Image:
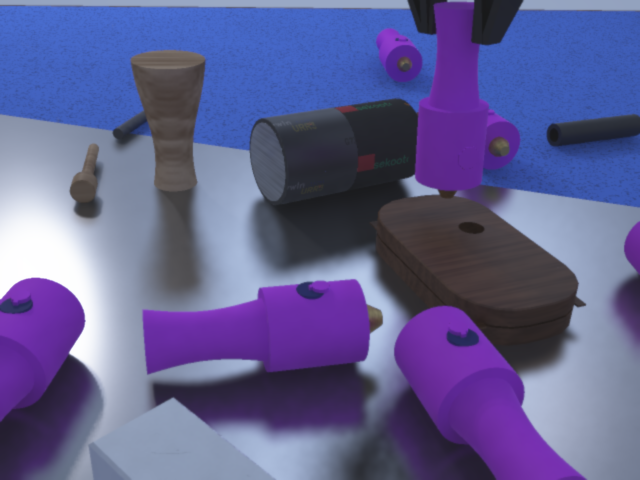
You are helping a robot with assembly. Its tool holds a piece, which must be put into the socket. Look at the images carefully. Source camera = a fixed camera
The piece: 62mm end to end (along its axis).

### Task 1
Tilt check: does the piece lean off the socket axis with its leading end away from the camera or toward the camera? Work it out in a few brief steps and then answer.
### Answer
If it were straight, the piece would be seen about 66° from end-on
It's seen about 68° from end-on
Its back end leans 68 - 66 = 2° away from the camera, so its leading end points toward the camera
Final answer: Toward
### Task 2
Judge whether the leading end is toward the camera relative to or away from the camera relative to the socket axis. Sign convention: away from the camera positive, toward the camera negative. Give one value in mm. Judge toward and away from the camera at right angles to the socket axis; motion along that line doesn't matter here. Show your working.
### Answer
Leading end at (446, 196), socket at (471, 227)
Gap along the axis ≈ 7.2 mm
Pushed straight in, it lands at (444, 215)
Its miss has a component of 8.9 px away from the camera
Scale that way ≈ 1.3 px/mm
Offset = 8.9 / 1.3 = 6.8 mm
Final answer: 6.8
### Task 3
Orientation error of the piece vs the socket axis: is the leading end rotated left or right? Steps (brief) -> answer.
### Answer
Leading end at (446, 196)
50 mm back along its center line: (458, 45)
If it were straight, that would be at (465, 46)
The difference has a component of 7.8 px left
At about 3.32 px/mm, that's 7.8 / 3.32 = 2.3 mm
Its back end leans asin(2.3 / 50) = 3° that way, so its leading end points right
Final answer: Right
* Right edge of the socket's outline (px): (484, 229)
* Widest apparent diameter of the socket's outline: 26 px
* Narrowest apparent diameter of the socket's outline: 11 px
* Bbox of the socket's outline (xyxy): [458, 221, 484, 233]
